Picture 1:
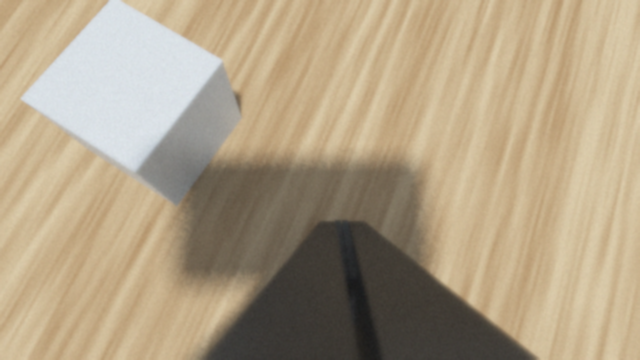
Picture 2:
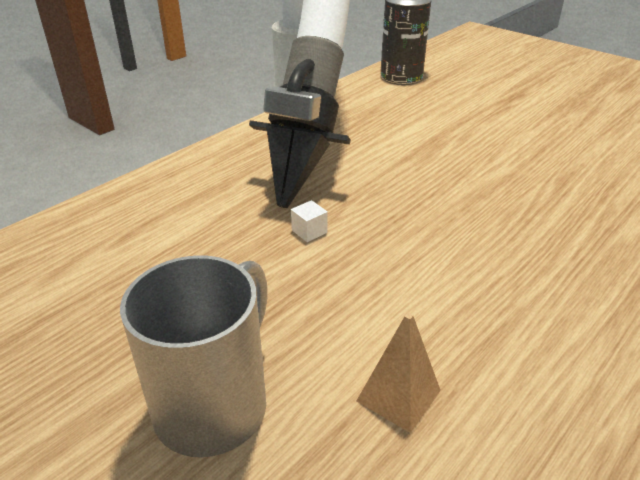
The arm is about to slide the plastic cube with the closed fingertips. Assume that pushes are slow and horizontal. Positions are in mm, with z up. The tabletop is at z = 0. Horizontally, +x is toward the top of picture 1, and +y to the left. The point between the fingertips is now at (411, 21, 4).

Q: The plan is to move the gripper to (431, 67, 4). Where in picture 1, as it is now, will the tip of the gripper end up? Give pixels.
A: (133, 154)

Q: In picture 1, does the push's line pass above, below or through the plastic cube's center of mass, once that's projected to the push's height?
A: Below it

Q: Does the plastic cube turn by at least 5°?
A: Yes.
